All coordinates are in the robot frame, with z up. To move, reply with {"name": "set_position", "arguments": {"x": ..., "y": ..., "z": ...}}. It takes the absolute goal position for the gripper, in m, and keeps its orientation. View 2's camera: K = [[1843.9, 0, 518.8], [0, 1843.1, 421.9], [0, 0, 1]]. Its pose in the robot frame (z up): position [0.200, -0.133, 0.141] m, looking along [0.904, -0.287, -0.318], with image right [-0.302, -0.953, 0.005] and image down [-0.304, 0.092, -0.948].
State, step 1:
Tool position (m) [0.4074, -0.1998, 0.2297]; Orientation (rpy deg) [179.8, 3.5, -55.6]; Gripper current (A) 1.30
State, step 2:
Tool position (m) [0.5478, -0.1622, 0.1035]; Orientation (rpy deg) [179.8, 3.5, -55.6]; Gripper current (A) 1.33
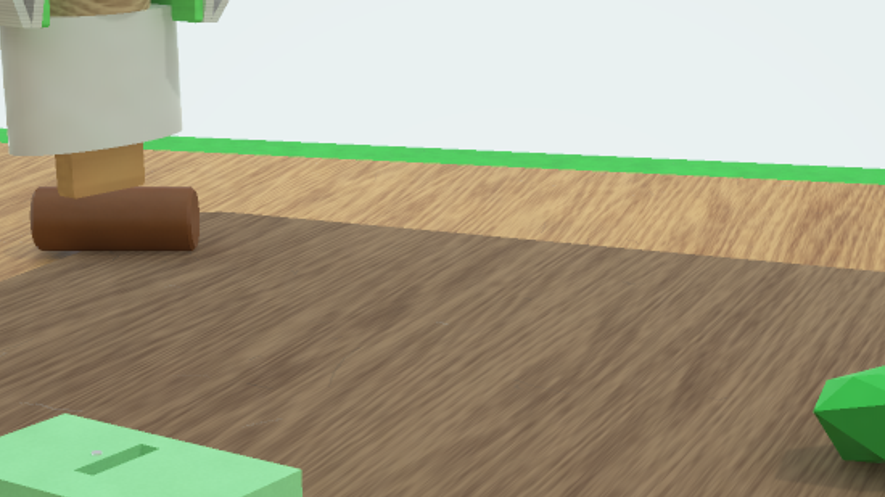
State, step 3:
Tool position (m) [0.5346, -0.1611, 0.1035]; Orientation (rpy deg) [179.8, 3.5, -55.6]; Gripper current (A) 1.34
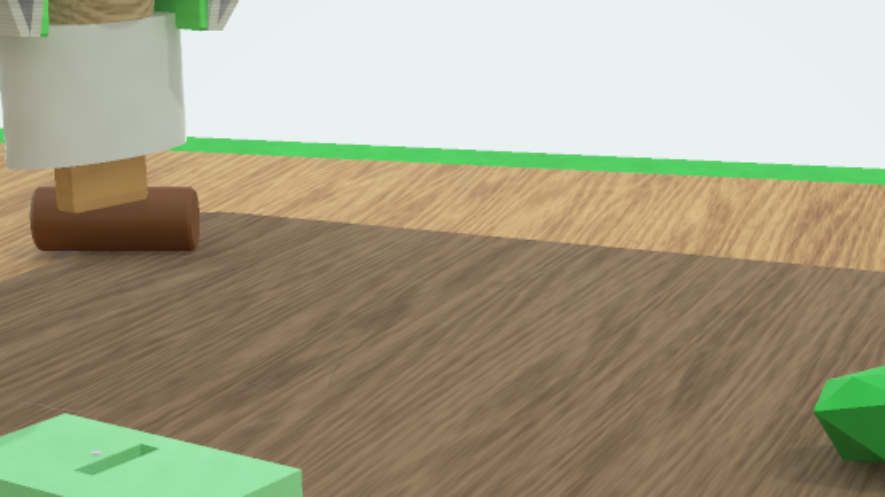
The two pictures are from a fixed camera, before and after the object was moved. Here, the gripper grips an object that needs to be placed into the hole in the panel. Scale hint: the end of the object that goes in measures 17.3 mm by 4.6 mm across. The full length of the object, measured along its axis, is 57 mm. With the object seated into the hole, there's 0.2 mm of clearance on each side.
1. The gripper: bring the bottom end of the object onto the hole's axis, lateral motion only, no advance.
{"name": "set_position", "arguments": {"x": 0.5288, "y": -0.1600, "z": 0.1035}}

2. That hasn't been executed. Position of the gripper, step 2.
[0.5478, -0.1622, 0.1035]
